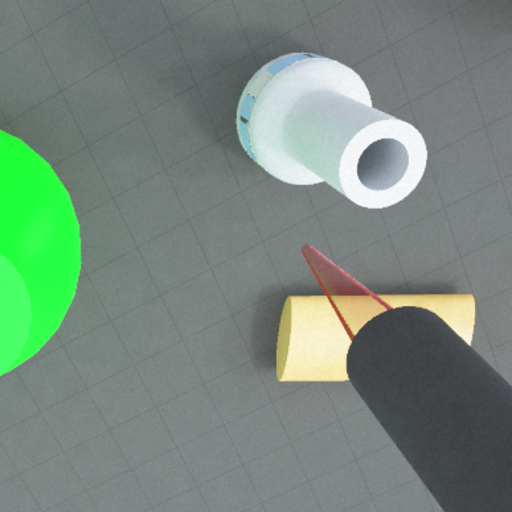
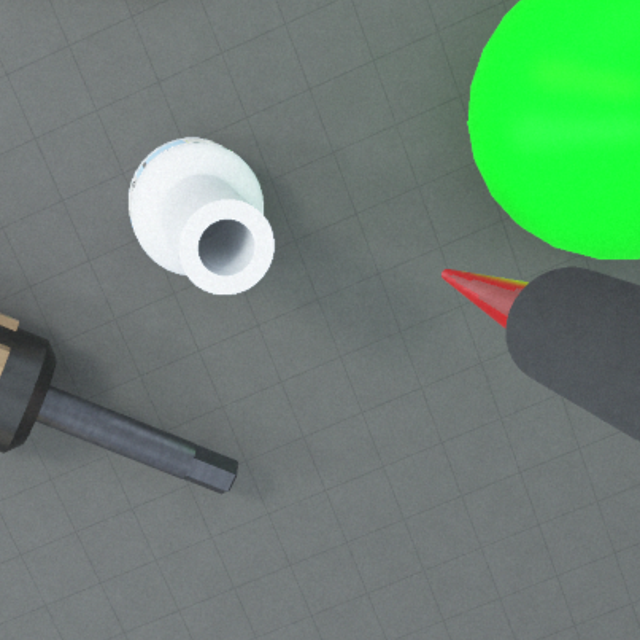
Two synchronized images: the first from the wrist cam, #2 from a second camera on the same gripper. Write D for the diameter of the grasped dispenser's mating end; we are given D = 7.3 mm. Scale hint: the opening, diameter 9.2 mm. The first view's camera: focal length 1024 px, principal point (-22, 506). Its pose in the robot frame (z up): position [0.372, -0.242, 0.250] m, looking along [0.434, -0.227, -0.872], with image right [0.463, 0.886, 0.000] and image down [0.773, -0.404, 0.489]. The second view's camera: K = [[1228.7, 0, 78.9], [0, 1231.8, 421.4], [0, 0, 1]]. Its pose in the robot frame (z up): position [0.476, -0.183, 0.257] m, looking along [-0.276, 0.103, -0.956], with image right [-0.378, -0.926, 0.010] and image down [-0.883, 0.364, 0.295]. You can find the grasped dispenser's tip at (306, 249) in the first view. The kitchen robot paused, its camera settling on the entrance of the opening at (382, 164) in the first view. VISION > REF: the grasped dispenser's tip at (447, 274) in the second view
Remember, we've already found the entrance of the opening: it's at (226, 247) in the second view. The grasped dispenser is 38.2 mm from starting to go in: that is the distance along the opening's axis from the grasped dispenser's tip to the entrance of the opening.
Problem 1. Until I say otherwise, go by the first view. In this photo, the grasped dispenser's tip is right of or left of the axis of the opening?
Left
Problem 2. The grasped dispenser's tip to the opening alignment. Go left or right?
Right
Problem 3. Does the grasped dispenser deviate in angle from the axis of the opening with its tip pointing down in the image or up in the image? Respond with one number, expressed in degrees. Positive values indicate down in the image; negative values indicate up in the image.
-2.7
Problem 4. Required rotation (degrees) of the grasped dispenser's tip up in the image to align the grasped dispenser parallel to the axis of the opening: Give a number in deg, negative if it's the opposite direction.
-2.7
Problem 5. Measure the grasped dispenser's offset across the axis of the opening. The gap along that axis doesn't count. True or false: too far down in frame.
True
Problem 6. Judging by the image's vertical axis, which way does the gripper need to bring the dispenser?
Up
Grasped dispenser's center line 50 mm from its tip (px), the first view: (433, 396)
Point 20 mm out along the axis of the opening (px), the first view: (425, 189)
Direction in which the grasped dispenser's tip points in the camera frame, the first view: [0.00, -0.53, 0.85]
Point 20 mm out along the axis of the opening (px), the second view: (243, 269)
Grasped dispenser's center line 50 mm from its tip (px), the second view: (613, 348)
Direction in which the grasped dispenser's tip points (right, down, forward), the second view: [-0.01, -0.25, 0.97]
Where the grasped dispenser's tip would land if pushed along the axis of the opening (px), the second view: (376, 231)
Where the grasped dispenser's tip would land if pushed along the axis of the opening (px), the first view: (247, 192)
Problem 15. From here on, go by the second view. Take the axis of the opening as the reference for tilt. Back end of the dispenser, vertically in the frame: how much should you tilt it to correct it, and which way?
2.7°, down
